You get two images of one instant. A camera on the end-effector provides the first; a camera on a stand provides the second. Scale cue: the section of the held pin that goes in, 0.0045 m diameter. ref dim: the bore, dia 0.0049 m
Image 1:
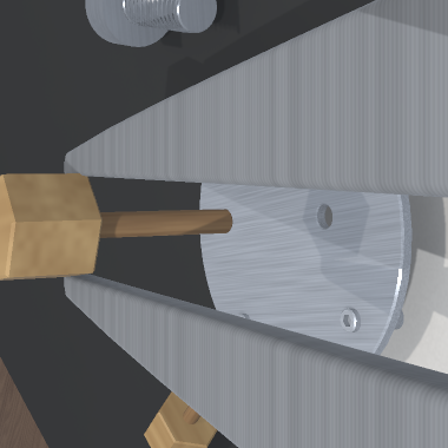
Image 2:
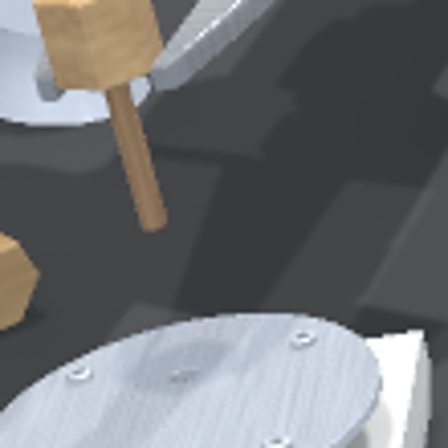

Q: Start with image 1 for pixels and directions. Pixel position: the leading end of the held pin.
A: (226, 221)
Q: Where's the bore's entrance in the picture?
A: (323, 216)
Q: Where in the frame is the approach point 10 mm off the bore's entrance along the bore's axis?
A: (282, 217)
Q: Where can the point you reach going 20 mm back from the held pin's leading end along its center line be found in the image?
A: (130, 224)
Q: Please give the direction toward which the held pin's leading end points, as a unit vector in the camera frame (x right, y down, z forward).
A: [0.92, 0.00, 0.39]
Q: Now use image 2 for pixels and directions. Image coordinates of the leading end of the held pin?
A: (155, 225)
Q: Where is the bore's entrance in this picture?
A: (184, 375)
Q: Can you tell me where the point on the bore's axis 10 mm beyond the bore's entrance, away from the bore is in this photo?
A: (169, 325)
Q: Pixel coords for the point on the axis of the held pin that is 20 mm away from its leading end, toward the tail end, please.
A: (125, 120)
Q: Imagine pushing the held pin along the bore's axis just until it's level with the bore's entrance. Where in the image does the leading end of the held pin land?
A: (193, 361)
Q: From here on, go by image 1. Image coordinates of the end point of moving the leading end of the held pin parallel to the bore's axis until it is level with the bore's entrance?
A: (341, 217)
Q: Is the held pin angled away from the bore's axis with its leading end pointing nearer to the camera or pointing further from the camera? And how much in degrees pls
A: 1.0 deg nearer
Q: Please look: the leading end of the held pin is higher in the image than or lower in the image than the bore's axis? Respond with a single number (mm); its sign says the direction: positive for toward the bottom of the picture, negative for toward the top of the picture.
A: 0.3
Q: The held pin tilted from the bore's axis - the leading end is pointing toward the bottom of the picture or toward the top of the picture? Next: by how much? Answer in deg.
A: 0.2 deg up
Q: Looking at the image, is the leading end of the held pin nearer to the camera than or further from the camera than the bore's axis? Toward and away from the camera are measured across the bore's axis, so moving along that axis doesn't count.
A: nearer
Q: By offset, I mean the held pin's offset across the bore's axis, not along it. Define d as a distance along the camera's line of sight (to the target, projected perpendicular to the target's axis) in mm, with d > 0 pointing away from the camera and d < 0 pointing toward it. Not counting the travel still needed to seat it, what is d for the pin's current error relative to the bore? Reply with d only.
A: -5.3
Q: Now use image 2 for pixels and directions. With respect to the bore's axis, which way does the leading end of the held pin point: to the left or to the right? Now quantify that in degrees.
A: 0.2 deg right
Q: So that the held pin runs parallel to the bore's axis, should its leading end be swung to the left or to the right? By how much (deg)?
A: 0.2 deg left
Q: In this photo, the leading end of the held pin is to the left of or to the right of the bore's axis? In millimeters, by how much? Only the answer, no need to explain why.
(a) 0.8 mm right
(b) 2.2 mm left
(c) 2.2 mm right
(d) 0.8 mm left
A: c
